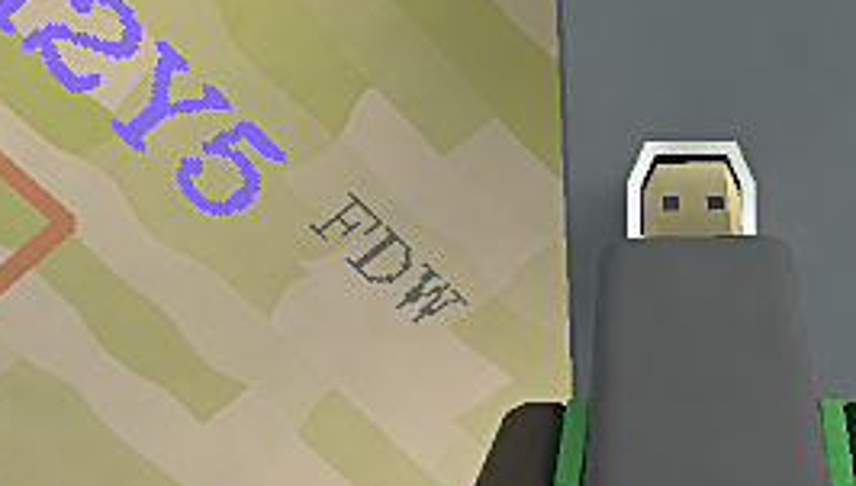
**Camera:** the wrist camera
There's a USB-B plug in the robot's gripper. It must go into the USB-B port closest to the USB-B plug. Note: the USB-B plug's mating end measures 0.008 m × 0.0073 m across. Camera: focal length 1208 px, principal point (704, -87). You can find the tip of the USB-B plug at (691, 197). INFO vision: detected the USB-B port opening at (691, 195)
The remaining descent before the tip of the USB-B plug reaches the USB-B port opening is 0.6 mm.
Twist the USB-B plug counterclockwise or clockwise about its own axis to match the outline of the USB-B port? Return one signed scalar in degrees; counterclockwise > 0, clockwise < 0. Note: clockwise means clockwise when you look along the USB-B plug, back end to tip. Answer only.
0

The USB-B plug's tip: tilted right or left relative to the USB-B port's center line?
left

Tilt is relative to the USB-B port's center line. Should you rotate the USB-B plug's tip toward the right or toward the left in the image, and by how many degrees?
Toward the right, 2°

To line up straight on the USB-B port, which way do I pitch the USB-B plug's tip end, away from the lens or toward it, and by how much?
Away from the lens, 5°

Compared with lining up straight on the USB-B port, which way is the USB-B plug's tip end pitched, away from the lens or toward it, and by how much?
Toward the lens, 5°

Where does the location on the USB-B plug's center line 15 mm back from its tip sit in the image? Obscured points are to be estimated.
(697, 322)

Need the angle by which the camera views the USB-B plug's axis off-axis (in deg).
36°

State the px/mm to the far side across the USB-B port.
10.4

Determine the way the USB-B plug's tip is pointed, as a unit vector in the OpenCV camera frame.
[-0.04, -0.39, 0.92]

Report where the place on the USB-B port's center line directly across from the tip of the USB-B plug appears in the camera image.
(691, 199)

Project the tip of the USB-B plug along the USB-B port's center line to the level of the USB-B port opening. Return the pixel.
(691, 194)
